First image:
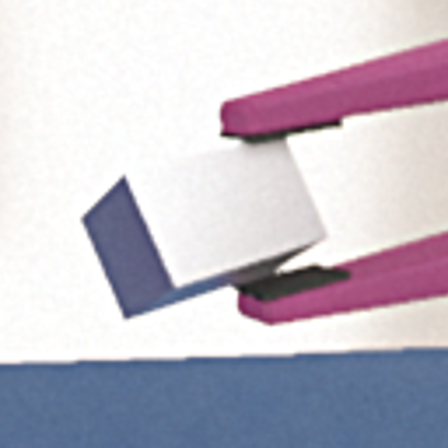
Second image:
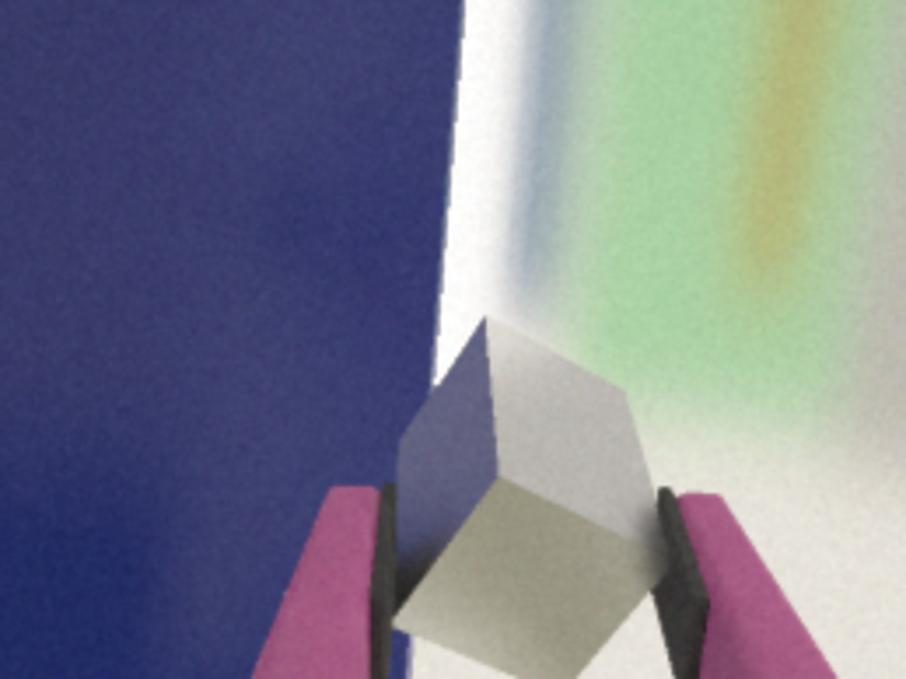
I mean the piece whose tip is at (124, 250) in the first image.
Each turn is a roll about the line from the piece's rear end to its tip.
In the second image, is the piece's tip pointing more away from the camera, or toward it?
away

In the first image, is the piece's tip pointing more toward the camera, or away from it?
toward

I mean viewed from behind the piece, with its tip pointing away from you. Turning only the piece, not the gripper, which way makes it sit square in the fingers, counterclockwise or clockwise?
counterclockwise

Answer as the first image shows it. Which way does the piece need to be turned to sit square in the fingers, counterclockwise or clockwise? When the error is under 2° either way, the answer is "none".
clockwise

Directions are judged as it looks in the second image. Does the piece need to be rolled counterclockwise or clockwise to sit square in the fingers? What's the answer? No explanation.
counterclockwise

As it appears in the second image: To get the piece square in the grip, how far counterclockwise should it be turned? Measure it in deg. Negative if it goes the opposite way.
29
